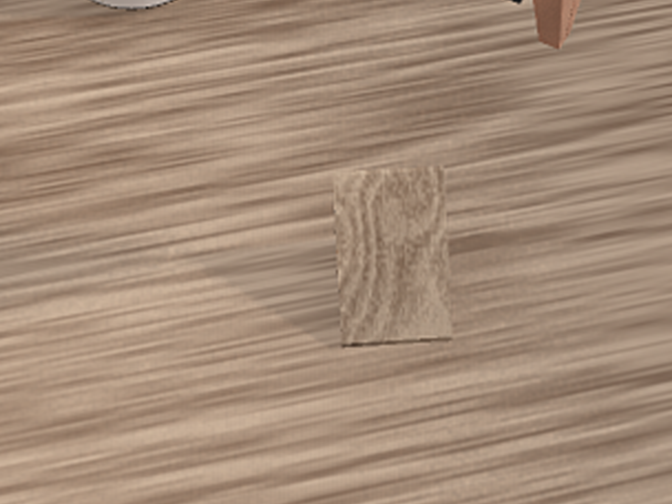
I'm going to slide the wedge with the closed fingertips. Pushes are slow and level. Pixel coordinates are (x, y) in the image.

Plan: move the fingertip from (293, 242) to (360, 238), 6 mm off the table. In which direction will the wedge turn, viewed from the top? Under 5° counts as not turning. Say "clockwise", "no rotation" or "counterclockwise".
clockwise
